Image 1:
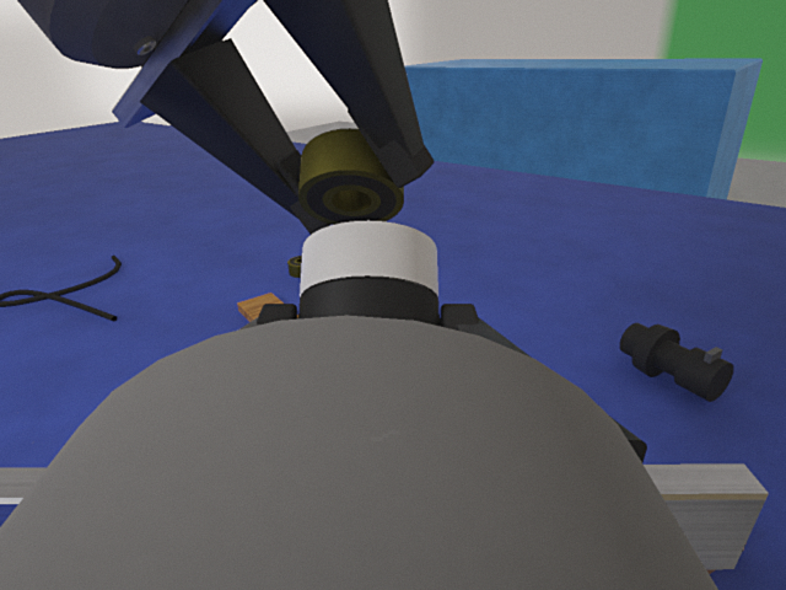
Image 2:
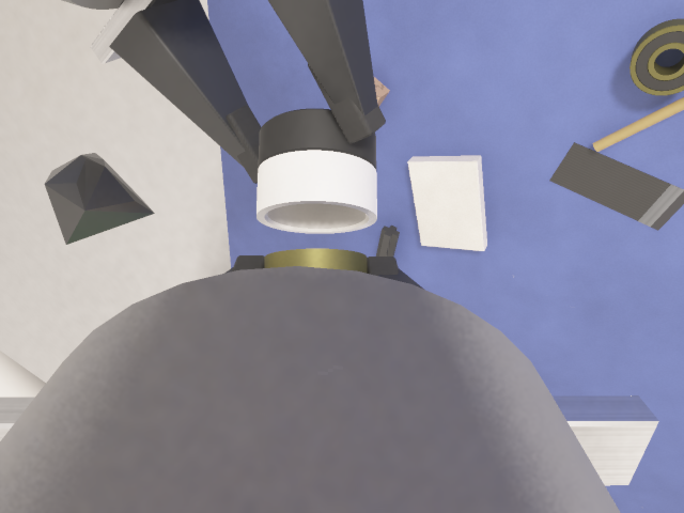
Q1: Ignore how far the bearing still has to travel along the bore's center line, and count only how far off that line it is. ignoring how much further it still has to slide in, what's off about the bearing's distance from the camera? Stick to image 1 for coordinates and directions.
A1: it's too close
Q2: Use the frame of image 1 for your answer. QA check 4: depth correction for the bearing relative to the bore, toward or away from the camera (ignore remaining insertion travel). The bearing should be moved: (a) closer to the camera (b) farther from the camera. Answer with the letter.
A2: b
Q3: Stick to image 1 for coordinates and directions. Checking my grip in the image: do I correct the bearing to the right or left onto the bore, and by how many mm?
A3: Right, 4.7 mm
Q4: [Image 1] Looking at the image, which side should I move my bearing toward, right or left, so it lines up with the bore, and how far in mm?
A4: Right, 4.7 mm
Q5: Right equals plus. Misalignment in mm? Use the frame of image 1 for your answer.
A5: -4.7 mm
